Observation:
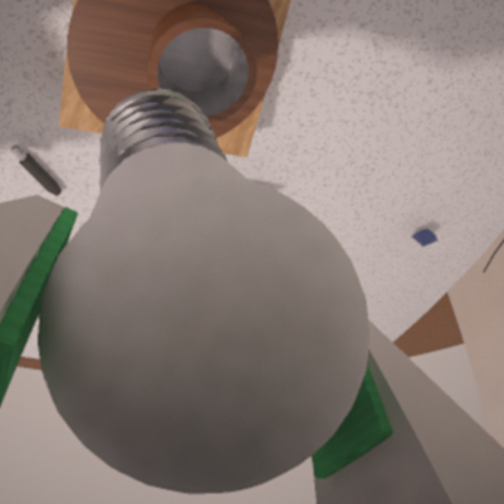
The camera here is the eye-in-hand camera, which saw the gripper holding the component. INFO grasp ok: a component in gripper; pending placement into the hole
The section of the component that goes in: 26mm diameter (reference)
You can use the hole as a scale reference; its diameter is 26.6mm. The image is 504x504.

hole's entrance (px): [203, 73]
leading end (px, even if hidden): [154, 137]
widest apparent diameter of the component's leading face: 100 px
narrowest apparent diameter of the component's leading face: 87 px
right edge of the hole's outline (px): [248, 68]
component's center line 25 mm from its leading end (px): [170, 203]
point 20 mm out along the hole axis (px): [210, 93]
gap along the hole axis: 26.0 mm
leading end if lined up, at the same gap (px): [213, 101]
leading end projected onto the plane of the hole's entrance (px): [156, 102]
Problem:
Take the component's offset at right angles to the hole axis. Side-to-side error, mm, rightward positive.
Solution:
-14.6 mm
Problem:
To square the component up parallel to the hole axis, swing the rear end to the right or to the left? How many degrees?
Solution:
6 degrees left
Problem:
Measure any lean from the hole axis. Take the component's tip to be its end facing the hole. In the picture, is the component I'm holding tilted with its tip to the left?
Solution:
Yes
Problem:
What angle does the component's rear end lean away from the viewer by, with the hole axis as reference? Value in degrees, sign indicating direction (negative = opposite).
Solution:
6
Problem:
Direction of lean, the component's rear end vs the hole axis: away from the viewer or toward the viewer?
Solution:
away
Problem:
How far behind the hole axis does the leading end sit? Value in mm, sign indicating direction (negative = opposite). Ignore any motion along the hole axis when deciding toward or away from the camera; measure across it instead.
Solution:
7.0
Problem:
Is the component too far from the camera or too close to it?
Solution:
Too far from the camera, by 7.0 mm.
